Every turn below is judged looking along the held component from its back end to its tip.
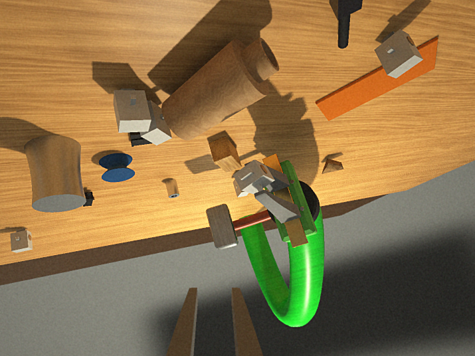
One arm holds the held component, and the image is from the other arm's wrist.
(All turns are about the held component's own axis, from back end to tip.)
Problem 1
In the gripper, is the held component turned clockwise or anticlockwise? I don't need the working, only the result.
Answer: clockwise
